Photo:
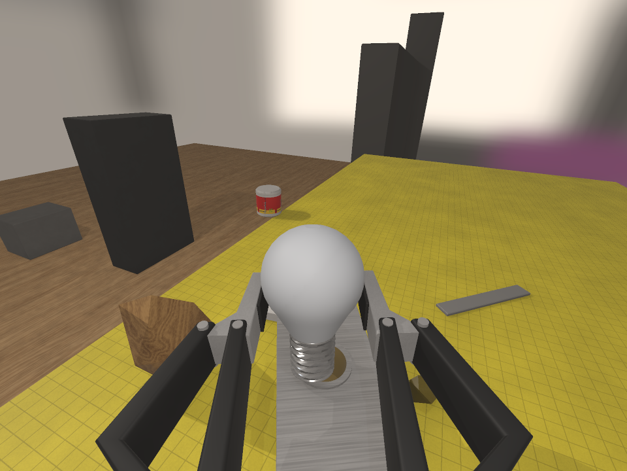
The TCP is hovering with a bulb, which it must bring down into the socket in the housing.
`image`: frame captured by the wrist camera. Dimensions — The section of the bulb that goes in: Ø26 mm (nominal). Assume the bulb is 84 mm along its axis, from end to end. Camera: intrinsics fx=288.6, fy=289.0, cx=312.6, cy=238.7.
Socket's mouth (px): [323, 361]
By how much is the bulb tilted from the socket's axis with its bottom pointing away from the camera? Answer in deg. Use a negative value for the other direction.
-10
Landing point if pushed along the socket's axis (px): [312, 369]
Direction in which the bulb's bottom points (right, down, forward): [0.00, 0.95, 0.30]
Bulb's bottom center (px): [312, 367]
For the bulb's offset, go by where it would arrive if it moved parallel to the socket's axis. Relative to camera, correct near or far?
Far
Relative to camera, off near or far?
Near
